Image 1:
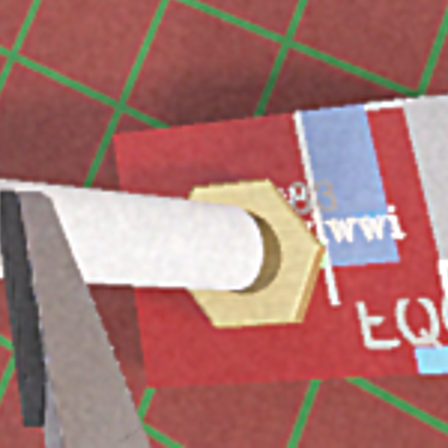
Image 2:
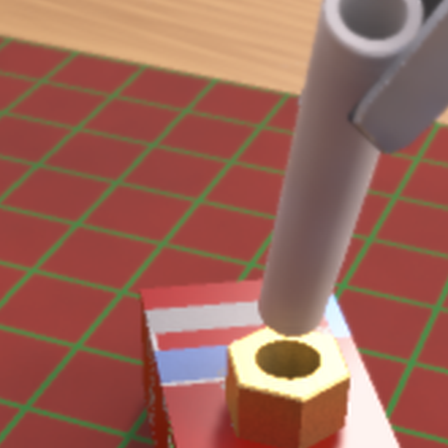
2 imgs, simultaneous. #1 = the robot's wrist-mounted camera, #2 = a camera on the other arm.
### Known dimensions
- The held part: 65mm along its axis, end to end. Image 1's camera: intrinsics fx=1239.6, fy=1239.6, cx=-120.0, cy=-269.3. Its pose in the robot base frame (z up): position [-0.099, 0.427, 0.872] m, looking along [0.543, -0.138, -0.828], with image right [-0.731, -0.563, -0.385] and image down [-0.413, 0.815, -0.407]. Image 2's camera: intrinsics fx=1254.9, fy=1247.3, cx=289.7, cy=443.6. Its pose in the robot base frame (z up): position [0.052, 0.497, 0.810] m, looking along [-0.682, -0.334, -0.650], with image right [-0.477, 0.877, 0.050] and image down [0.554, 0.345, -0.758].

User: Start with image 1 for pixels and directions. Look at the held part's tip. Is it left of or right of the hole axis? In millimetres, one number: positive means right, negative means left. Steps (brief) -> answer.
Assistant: Tip at (229, 246), hole at (240, 251)
Gap along the axis ≈ 9.0 mm
Pushed straight in, it lands at (240, 251)
Its miss has a component of 0.3 px right
Scale that way ≈ 8.36 px/mm
Offset = 0.3 / 8.36 = 0.0 mm
So: 0.0
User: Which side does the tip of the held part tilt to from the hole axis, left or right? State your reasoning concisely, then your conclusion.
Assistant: Tip at (229, 246)
20 mm back along its center line: (106, 236)
If it were straight, that would be at (200, 234)
The difference has a component of 99.0 px left
At about 9.46 px/mm, that's 99.0 / 9.46 = 10.5 mm
Its back end leans asin(10.5 / 20) = 32° that way, so its tip points right
So: right
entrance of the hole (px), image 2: (288, 359)
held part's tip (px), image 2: (291, 306)
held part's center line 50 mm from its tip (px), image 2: (347, 102)
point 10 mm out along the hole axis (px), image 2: (291, 300)
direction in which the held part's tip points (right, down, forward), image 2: [-0.11, 0.31, 0.95]
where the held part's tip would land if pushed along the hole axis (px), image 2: (288, 359)
